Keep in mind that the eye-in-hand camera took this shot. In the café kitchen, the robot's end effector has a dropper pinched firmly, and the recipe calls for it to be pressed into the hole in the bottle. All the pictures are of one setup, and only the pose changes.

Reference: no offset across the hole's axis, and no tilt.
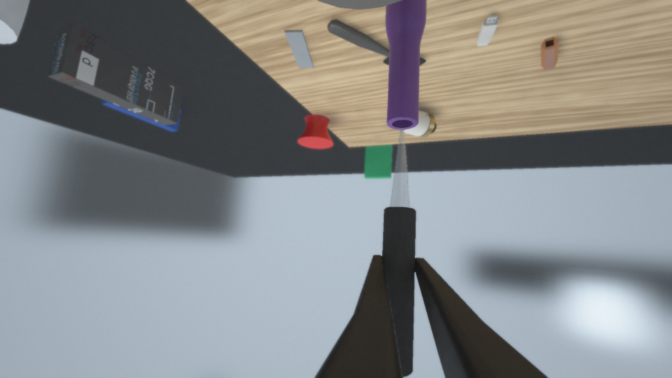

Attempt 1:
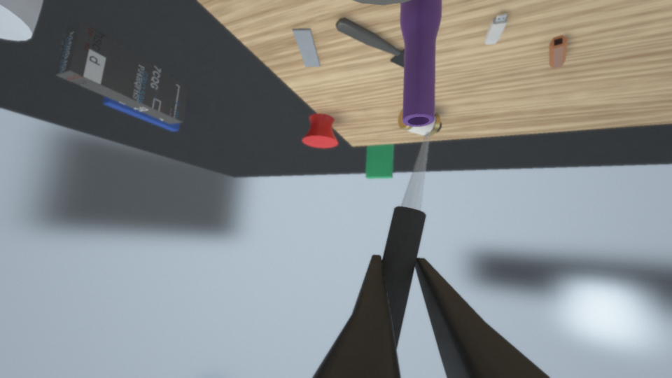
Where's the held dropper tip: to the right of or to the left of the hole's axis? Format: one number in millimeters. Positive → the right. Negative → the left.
5.1
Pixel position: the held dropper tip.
(428, 132)
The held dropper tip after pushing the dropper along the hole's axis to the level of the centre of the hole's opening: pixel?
(428, 121)
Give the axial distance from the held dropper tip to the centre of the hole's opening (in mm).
6.3 mm

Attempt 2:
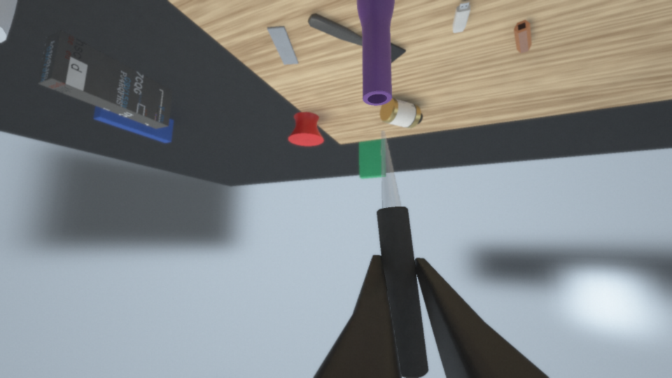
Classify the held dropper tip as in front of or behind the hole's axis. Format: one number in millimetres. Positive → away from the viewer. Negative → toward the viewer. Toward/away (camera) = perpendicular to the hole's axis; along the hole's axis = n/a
-2.9
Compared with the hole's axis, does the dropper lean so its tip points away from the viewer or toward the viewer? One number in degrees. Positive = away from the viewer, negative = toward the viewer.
0
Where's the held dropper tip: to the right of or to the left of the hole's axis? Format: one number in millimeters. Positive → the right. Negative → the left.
2.7
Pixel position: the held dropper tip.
(382, 131)
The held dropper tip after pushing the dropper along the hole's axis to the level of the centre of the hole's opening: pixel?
(382, 96)
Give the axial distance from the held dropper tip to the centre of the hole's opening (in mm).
20.7 mm

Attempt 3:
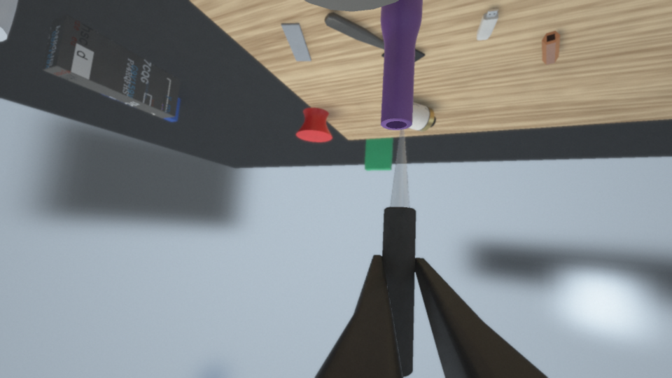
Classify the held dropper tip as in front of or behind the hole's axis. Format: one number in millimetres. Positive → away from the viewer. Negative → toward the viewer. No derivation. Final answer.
1.3
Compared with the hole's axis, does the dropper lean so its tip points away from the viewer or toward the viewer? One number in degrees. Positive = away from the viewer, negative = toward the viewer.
2
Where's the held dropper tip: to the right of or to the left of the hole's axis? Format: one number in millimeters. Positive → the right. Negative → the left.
3.2
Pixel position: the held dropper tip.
(402, 129)
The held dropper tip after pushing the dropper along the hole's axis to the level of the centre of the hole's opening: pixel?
(402, 125)
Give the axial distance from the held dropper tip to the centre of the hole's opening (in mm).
2.0 mm
